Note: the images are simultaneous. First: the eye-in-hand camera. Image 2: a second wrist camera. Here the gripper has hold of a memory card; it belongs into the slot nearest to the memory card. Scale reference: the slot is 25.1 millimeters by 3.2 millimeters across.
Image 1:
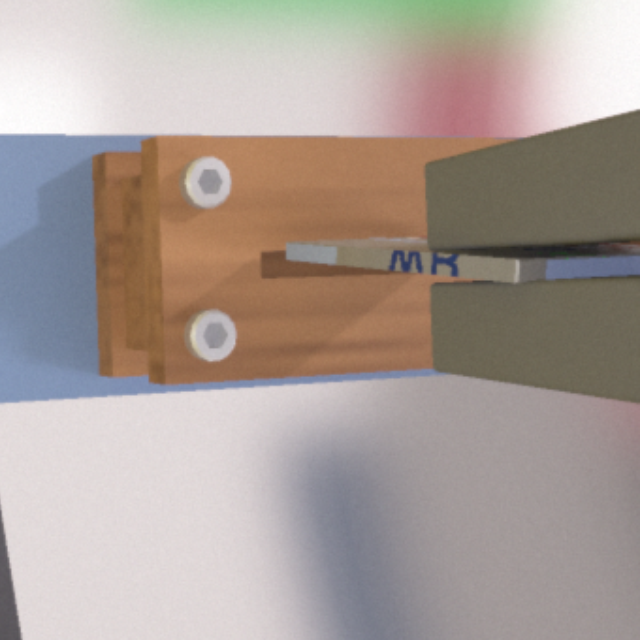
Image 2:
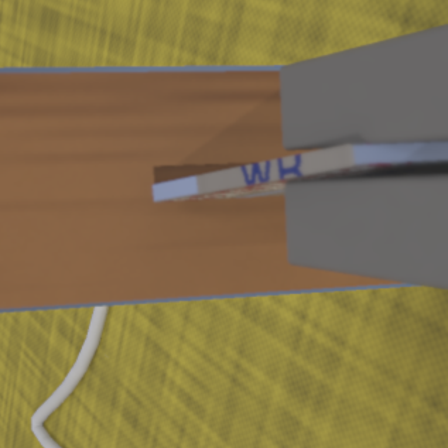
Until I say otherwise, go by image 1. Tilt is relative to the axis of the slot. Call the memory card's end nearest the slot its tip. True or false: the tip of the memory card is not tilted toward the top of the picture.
False

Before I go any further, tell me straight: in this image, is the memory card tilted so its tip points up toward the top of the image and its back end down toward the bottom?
Yes

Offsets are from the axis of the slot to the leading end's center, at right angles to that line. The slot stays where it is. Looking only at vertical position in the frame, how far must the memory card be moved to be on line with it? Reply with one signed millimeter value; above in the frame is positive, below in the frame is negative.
-1.6 mm

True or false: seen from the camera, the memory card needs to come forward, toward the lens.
True
